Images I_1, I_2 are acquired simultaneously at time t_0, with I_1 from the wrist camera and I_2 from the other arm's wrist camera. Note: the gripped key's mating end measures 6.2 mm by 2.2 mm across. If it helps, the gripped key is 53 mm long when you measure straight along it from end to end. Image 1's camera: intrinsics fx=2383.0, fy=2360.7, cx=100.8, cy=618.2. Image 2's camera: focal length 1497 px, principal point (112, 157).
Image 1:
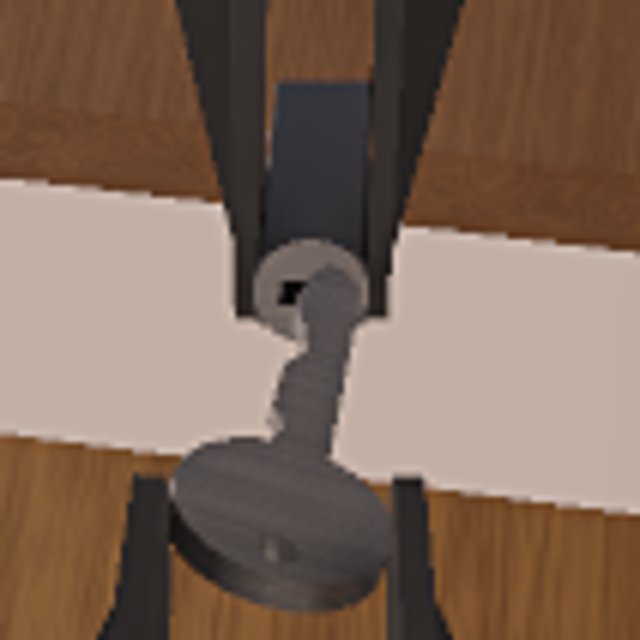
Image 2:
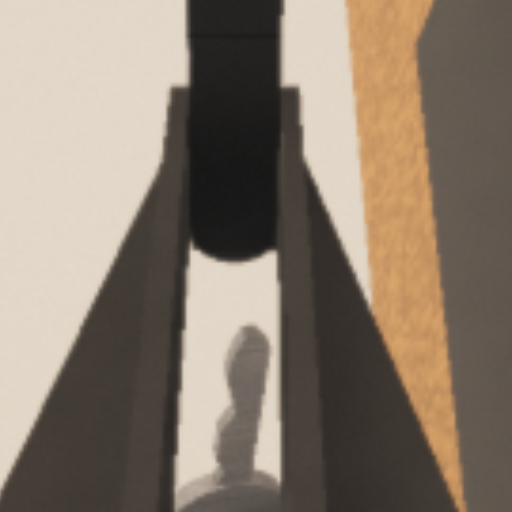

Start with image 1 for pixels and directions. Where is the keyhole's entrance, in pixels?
(310, 292)
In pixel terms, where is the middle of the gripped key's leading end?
(332, 276)
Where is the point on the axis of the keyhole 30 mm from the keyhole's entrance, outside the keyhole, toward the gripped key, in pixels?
(301, 431)
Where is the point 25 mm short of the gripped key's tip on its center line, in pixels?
(303, 409)
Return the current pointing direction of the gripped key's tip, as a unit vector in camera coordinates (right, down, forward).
[0.18, -0.60, 0.78]
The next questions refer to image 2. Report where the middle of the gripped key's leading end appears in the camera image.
(249, 331)
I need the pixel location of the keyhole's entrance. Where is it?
(234, 233)
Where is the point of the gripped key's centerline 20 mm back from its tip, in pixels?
(237, 421)
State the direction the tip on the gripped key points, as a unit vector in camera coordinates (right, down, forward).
[0.03, -0.74, -0.67]
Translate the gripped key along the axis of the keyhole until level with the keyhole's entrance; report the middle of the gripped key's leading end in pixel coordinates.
(250, 270)
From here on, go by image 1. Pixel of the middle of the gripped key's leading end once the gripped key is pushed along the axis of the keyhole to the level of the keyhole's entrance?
(334, 228)
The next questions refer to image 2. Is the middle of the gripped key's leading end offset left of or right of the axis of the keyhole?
right
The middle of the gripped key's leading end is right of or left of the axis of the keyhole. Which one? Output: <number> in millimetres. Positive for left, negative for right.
-2
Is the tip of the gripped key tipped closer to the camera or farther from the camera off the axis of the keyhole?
closer
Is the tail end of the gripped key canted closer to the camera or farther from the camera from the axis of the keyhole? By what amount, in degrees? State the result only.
3.5° farther
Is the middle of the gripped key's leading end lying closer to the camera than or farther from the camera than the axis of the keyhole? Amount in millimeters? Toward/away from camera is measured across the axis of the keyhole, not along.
7 mm closer
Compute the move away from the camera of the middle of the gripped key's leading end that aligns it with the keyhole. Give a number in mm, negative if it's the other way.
+7
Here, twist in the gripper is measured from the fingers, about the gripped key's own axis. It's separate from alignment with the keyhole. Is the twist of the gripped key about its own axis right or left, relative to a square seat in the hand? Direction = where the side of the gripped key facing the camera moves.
right
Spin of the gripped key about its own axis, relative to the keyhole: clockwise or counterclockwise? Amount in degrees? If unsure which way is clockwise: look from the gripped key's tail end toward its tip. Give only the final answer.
16.1° clockwise
